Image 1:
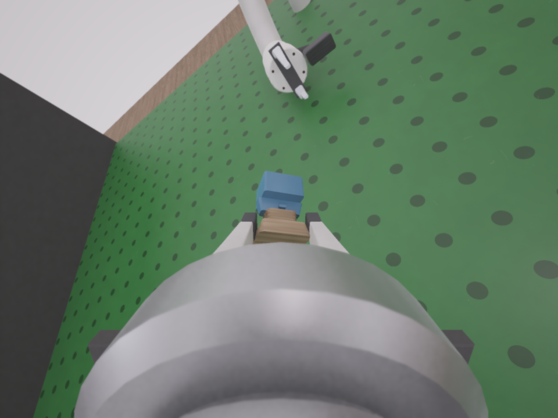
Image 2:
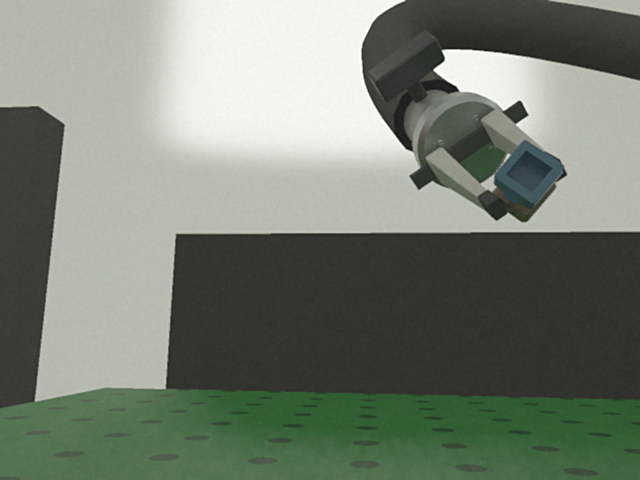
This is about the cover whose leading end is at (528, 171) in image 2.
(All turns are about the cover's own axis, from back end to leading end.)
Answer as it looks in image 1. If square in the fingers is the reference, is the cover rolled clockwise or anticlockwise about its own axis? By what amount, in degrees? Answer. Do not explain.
clockwise, 17°
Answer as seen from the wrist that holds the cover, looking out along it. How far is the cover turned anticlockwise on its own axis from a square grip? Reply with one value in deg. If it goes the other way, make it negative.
-17
